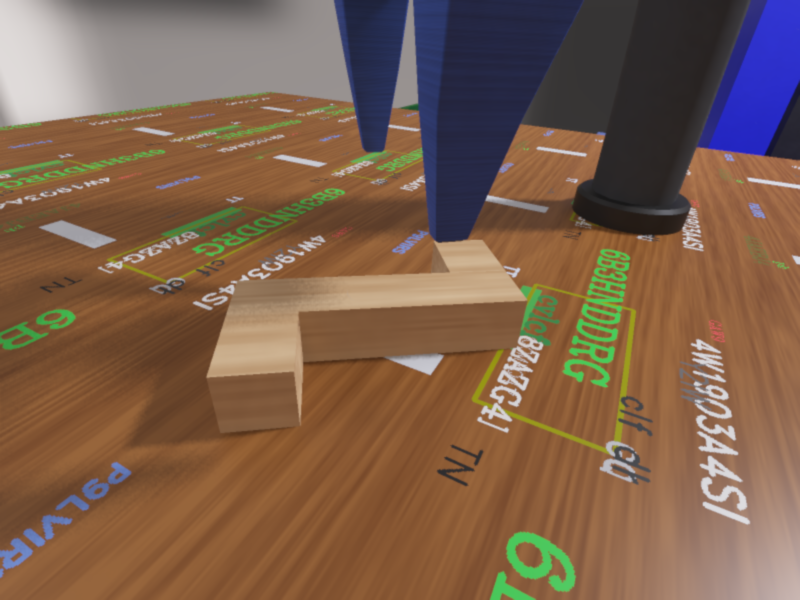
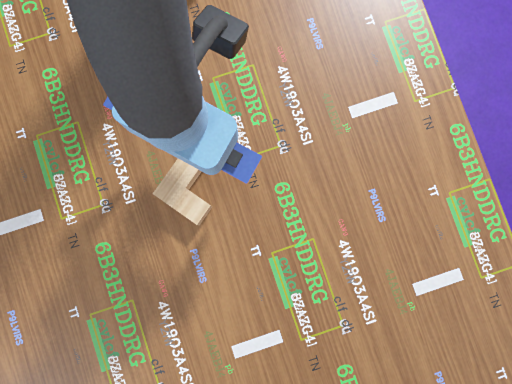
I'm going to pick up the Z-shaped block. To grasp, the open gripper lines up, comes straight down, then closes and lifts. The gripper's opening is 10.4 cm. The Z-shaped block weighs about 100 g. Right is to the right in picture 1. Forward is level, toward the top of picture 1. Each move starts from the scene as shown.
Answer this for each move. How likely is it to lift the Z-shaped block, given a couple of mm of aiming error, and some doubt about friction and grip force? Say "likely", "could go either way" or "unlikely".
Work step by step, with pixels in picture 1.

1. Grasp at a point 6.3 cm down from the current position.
Open fingertips: (373, 264) and (428, 386)
Their height above the table: 1.4 cm
Way in: clear.
The fingers overlap it by 1.3 cm from their tips.
Width at the pads: 3.0 cm
Once gripped, the pads press on it about 5° from head-on.
Weight: about 100 g
Center of mass: (380, 315), 0.7 cm horizontally from the middle of where it's gripped
The pads can hold that.
Answer: likely

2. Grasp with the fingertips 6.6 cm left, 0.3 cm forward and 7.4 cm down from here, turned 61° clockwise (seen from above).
Open fingertips: (150, 370) and (344, 290)
Their height above the table: 0.3 cm
Way in: clear.
The fingers overlap it by 2.5 cm from their tips.
They meet a corner or a slope.
That's too steep for friction to hold.
Answer: unlikely

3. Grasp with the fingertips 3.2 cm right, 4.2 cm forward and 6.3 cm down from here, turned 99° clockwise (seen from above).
Open fingertips: (359, 274) and (540, 272)
Their height above the table: 1.5 cm
Way in: clear.
The fingers overlap it by 1.3 cm from their tips.
Width at the pads: 3.0 cm
Once gripped, the pads press on it about 5° from head-on.
Weight: about 100 g
Center of mass: (380, 315), 6.4 cm horizontally from the middle of where it's gripped
The pads can hold that.
Answer: likely
